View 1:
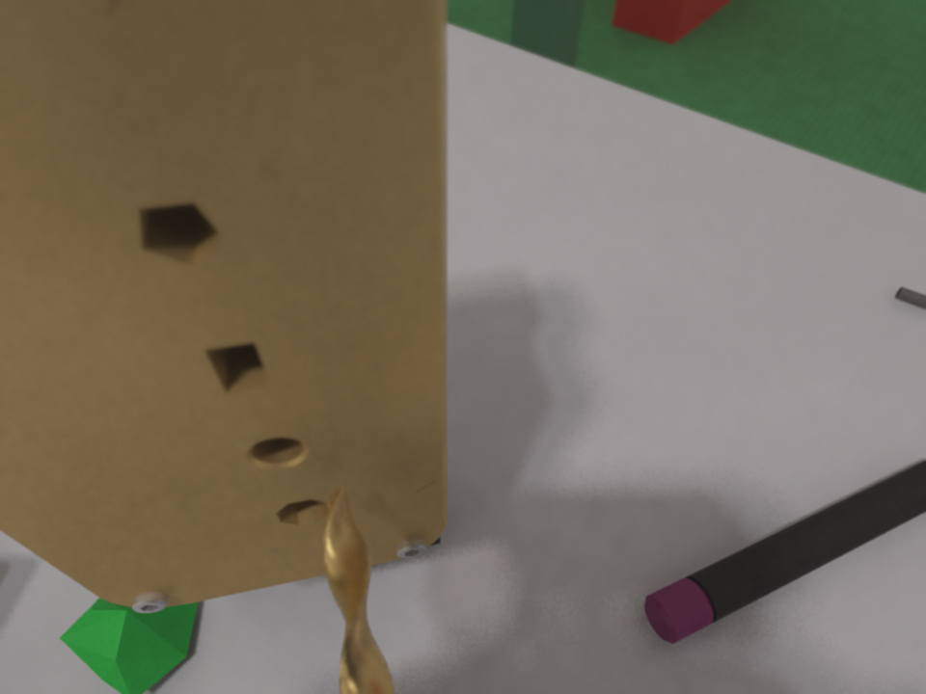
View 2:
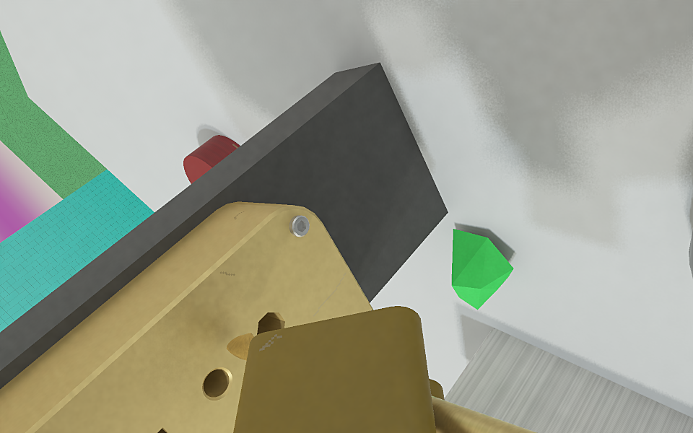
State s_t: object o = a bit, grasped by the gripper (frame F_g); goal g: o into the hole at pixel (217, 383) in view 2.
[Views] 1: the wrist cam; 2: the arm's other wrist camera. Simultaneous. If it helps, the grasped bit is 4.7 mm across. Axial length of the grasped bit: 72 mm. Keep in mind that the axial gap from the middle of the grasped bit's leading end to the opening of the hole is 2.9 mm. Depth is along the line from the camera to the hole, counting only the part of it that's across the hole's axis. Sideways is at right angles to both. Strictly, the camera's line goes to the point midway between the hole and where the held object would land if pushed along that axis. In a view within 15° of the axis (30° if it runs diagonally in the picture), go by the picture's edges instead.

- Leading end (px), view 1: (337,499)
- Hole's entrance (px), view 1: (277,454)
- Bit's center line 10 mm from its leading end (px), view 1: (352,593)
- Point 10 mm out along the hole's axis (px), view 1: (280,550)
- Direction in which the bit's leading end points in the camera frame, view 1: [-0.27, -0.75, 0.61]
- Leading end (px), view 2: (237,342)
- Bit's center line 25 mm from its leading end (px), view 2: (322,375)
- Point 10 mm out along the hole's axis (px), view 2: (246,400)
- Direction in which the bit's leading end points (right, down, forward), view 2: [-0.63, -0.02, 0.77]
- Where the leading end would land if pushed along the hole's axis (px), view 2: (229,339)
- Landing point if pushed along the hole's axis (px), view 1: (335,475)

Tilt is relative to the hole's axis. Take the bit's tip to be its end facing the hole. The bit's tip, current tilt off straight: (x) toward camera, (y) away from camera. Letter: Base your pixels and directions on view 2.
y

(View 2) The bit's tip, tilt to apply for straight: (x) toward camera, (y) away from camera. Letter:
x

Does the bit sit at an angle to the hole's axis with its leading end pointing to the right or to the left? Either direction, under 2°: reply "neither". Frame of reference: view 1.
Left

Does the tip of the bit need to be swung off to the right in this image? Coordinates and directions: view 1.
Yes.
